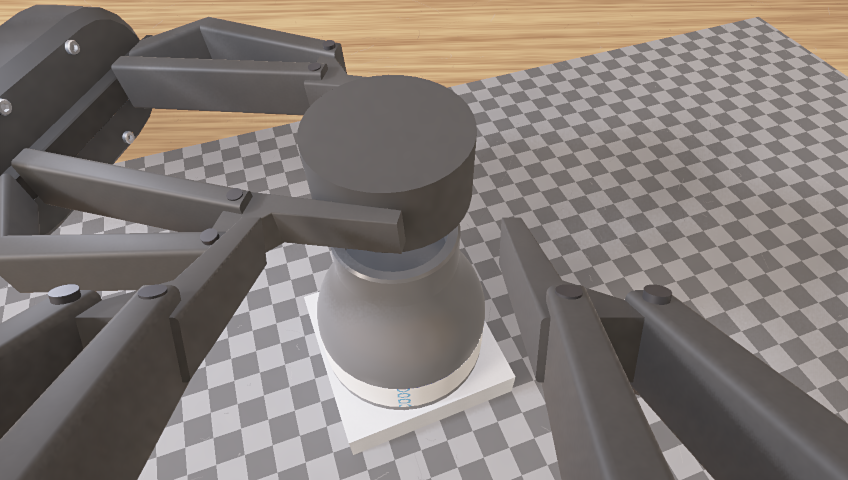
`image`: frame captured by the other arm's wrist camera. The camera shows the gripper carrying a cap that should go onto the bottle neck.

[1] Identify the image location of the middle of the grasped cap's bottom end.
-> (392, 190)
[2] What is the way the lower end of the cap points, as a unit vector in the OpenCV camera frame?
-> [0.02, 0.62, 0.78]
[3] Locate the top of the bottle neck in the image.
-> (394, 227)
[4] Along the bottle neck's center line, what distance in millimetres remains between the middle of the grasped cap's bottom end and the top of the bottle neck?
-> 19.6 mm
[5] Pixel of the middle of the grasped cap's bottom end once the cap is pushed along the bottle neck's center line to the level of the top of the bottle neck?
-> (395, 228)
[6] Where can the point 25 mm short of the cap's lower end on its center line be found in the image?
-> (387, 132)
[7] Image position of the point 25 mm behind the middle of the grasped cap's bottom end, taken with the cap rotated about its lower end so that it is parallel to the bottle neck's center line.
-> (387, 131)
